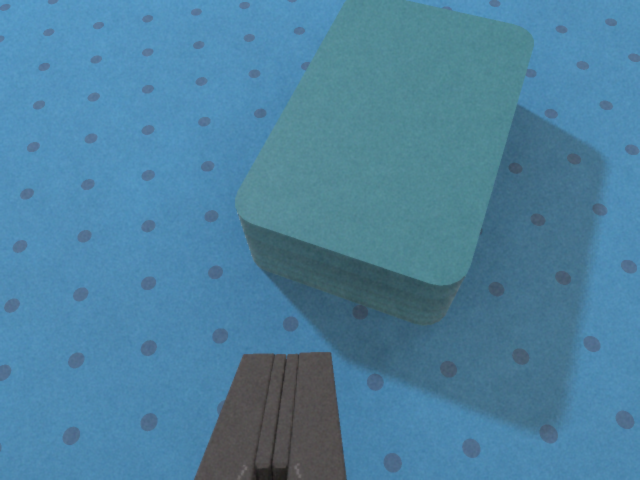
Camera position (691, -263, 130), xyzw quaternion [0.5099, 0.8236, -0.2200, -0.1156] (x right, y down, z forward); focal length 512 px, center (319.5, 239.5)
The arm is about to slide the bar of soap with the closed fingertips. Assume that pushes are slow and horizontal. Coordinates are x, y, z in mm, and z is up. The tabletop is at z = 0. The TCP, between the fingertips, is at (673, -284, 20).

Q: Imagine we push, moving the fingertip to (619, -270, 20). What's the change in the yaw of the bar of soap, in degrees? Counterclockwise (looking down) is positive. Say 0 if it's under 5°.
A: 22

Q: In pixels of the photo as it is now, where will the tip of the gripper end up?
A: (440, 214)

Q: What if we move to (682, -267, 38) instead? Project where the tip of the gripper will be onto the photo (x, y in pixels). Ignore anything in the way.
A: (345, 453)

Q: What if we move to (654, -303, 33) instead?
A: (250, 250)
